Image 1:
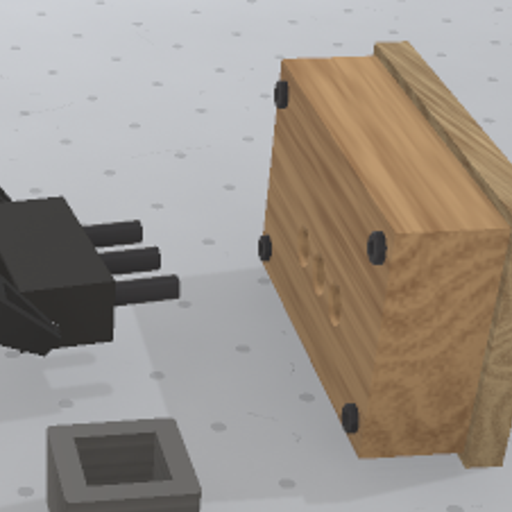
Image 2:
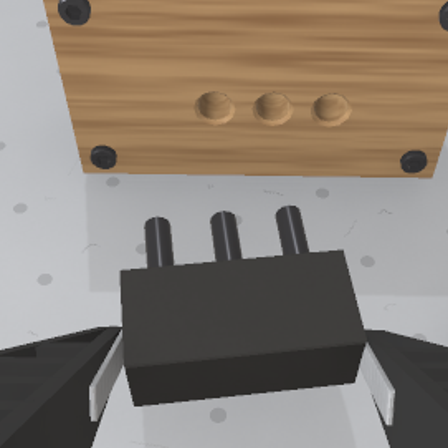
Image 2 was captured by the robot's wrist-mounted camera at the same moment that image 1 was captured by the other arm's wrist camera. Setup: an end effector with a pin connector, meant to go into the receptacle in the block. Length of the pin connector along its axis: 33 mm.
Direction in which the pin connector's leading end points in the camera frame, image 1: [0.97, -0.15, 0.21]
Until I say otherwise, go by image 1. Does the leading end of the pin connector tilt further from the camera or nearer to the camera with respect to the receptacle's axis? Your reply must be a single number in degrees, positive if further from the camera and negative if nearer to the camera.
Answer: 7
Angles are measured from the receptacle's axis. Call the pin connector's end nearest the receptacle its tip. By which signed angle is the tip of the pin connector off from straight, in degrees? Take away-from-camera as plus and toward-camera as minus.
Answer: +7°
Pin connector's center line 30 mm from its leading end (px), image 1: [11, 275]
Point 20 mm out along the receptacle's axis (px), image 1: [219, 279]
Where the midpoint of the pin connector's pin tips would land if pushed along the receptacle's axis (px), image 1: [306, 251]
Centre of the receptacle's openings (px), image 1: [318, 274]
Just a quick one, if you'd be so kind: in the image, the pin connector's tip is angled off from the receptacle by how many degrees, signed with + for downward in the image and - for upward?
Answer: -4°
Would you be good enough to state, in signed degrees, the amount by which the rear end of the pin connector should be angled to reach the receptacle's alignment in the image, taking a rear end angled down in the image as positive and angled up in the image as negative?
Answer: -4°
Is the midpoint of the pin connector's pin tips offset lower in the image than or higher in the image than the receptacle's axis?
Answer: Higher
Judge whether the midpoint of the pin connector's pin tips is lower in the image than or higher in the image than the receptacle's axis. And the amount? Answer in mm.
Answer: Higher, 4.7 mm
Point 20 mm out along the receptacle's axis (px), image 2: [274, 179]
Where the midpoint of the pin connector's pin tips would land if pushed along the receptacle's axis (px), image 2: [226, 108]
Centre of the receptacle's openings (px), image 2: [272, 109]
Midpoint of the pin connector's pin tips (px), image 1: [157, 258]
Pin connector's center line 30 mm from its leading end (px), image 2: [244, 360]
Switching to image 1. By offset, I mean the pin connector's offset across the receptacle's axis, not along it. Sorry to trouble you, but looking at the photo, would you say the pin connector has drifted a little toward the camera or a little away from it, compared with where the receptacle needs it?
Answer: away
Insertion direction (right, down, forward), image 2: [0.01, -0.84, 0.54]
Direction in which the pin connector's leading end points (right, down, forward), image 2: [-0.13, -0.84, 0.54]
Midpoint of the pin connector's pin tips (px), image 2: [223, 219]
